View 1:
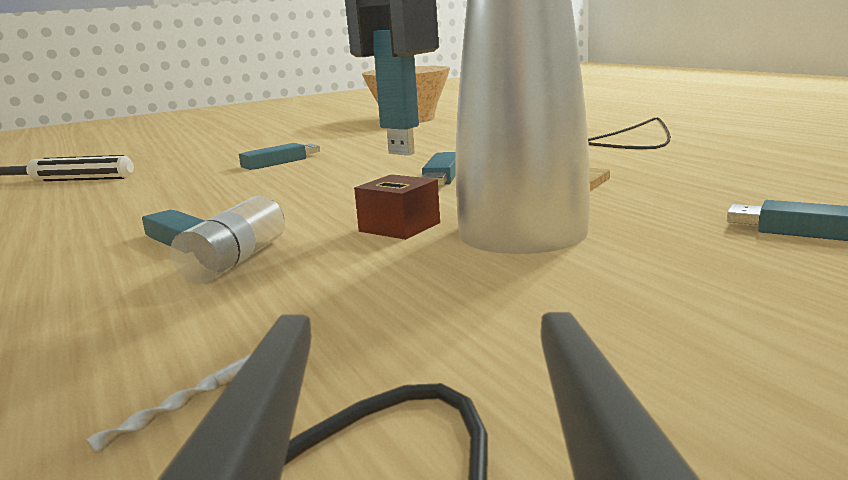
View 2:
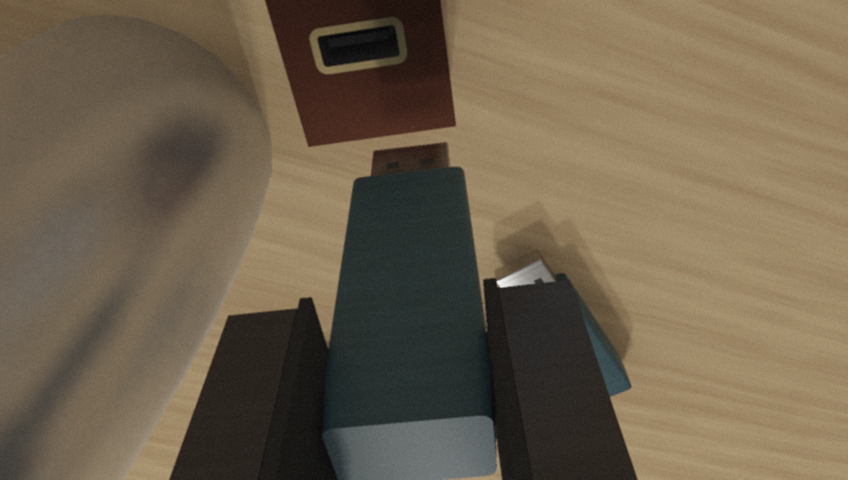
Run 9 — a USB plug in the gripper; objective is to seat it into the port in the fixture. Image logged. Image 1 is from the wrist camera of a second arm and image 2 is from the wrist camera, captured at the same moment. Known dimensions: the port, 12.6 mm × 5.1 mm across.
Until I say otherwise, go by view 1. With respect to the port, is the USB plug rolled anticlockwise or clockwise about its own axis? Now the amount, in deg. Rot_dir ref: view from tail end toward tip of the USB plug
1.4 degrees clockwise
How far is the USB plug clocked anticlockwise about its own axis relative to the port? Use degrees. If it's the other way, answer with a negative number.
-1.4
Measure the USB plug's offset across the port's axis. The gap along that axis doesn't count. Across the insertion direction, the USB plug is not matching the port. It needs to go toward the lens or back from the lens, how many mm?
Toward the lens, 16 mm.
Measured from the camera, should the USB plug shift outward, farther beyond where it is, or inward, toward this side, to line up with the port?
Inward
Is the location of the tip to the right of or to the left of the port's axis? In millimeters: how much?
5 mm right
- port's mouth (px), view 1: (392, 185)
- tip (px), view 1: (401, 153)
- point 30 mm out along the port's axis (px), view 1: (386, 115)
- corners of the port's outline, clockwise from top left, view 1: (377, 185), (384, 182), (407, 185), (400, 188)
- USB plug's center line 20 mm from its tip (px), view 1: (398, 109)
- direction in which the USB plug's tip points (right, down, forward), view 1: [0.06, 0.94, 0.33]
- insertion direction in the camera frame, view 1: [0.06, 0.94, 0.33]
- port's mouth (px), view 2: (358, 46)
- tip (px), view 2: (412, 157)
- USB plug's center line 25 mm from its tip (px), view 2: (412, 255)
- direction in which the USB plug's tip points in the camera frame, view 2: [-0.02, -0.60, 0.80]
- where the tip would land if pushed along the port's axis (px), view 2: (412, 129)
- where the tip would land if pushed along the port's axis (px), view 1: (403, 175)
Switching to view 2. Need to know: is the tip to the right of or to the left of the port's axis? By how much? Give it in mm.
10 mm right
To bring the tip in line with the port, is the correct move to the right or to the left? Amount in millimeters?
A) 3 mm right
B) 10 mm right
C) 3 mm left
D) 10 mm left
D
